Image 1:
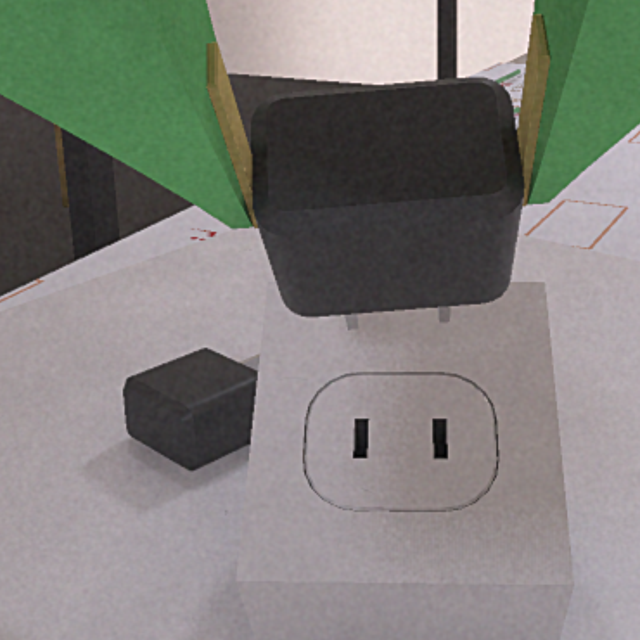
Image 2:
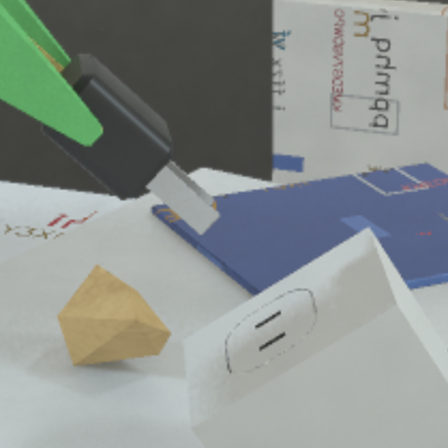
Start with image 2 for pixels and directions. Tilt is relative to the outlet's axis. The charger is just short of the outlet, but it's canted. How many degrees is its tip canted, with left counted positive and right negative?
-13.6°

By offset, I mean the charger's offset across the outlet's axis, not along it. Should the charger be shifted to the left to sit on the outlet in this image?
Yes

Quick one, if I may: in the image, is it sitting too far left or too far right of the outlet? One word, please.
right
